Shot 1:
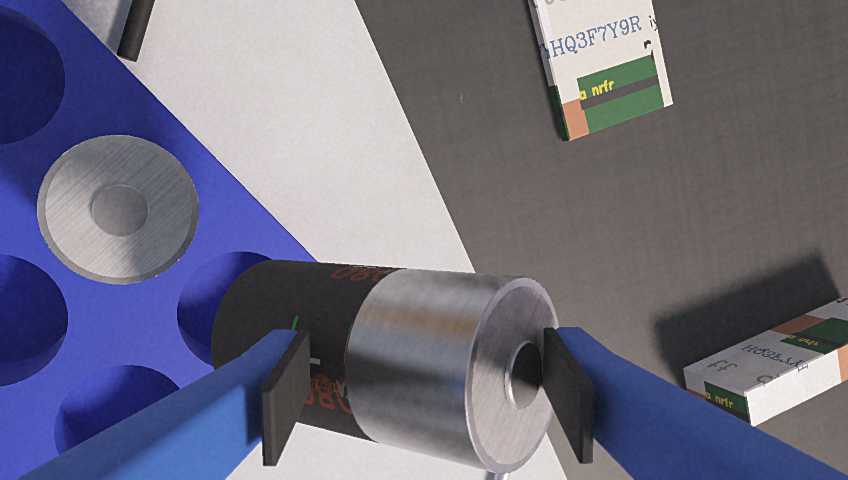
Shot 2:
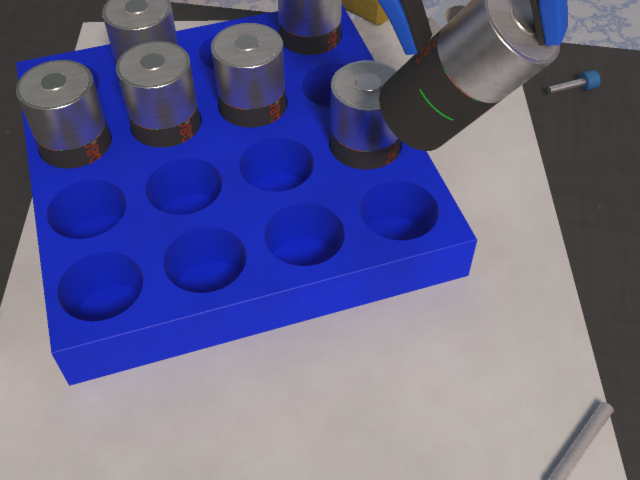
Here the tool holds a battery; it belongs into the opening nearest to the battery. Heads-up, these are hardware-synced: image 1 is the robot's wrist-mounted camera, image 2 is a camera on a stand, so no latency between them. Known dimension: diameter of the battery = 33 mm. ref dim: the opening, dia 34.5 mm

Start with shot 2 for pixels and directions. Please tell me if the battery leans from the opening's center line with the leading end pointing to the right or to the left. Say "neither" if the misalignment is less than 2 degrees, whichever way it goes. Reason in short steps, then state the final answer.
Leading end at [413, 113]
50 mm back along its center line: [500, 39]
If it were straight, that would be at [427, 3]
The difference has a component of 77.9 px to the right
At about 2.99 px/mm, that's 77.9 / 2.99 = 26.1 mm
Its rear end leans asin(26.1 / 50) = 31° that way, so its leading end points to the left
Answer: left

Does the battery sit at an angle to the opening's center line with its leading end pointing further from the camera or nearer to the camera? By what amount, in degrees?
further, 8 degrees

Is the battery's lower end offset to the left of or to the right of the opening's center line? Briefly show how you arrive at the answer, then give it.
Leading end at [413, 113], opening at [399, 209]
Gap along the axis ≈ 52.0 mm
Pushed straight in, it lands at [403, 201]
Its miss has a component of 3.1 px to the right
Scale that way ≈ 2.28 px/mm
Offset = 3.1 / 2.28 = 1.4 mm
Answer: right

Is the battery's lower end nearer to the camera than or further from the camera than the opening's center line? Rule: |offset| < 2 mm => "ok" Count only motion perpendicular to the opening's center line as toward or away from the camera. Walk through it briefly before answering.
Shot 2: leading end at [413, 113], opening at [399, 209]
Shot 1: leading end at [272, 334], opening at [240, 311]
Let g be the gap along the axis, d the offset away from shot 2's camera, and s the offset to the right in shot 2
s ≈ 1.4 mm
In shot 2 it looks 37.7 mm out along the axis: 0.65 g + 0.76 d = 37.7
In shot 1 it looks 8.1 mm out along the axis: 0.24 g - 0.94 d + 0.26 s = 8.1
Solving: g = 52.1 mm, d = 5.1 mm
Answer: further
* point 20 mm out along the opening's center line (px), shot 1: [251, 326]
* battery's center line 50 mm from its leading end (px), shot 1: [465, 365]
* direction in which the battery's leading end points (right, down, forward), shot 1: [-0.81, -0.03, 0.59]
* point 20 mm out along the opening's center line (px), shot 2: [402, 178]
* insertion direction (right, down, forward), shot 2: [0.01, 0.62, 0.78]
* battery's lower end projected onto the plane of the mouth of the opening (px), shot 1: [240, 293]

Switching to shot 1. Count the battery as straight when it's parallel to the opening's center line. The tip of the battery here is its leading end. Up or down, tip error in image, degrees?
Down 2°
